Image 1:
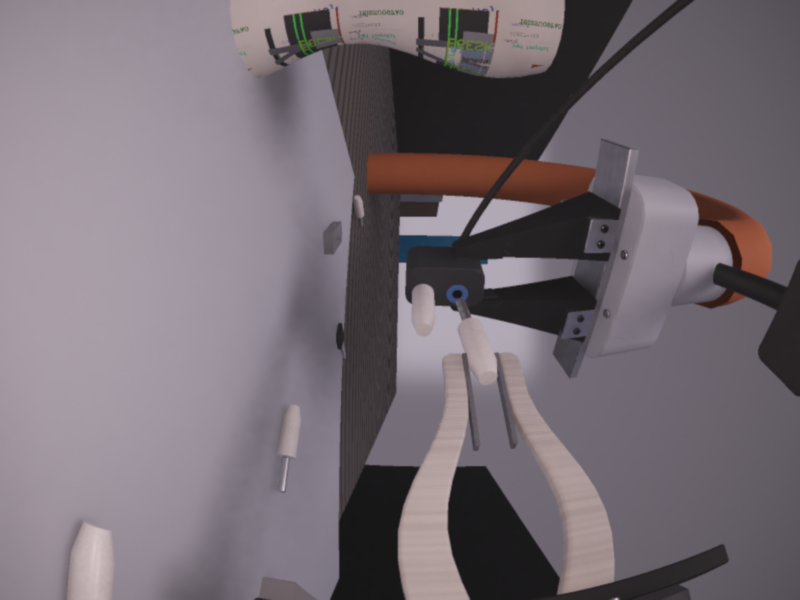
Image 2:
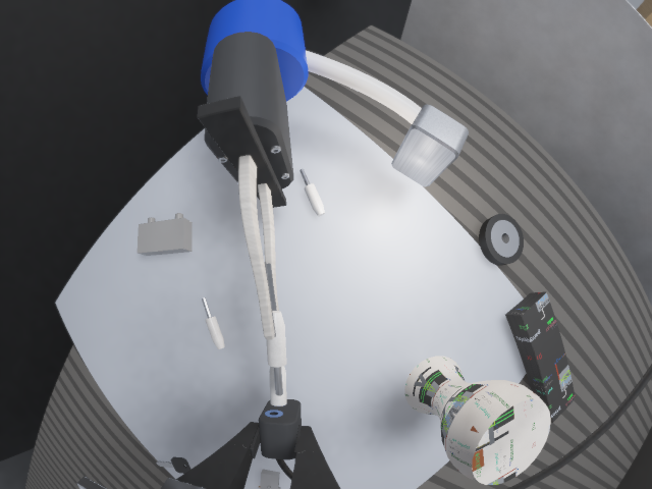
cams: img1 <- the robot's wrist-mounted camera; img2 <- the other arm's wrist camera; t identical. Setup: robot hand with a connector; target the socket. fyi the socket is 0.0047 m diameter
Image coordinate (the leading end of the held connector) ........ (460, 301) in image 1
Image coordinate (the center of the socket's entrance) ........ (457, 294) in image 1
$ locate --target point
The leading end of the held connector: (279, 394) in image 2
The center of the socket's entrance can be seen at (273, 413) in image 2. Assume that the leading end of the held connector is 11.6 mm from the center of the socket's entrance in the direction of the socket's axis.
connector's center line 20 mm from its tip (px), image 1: (471, 331)
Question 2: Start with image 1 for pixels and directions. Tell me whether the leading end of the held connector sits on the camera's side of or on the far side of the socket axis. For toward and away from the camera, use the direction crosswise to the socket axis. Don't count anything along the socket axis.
camera's side
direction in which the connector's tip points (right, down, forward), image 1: [-0.08, -0.54, 0.84]
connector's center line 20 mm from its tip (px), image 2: (277, 360)
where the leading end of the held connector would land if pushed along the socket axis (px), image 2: (280, 413)
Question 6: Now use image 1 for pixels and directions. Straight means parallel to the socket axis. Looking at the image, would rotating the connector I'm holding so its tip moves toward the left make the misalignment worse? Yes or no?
Yes
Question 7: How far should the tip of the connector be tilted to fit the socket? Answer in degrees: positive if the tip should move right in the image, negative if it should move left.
+6°
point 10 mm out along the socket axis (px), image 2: (273, 396)
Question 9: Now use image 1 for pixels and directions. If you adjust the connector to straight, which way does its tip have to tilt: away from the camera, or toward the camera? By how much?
Away from the camera, 2 degrees
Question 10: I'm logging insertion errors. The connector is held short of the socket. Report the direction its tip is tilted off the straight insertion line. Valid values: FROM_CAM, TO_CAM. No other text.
TO_CAM
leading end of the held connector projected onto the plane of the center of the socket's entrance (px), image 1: (457, 287)
